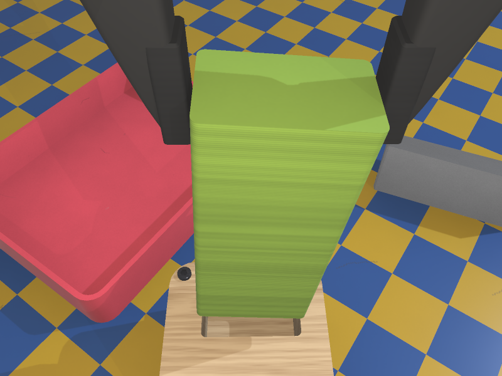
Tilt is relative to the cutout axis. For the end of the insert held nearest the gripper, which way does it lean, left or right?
right
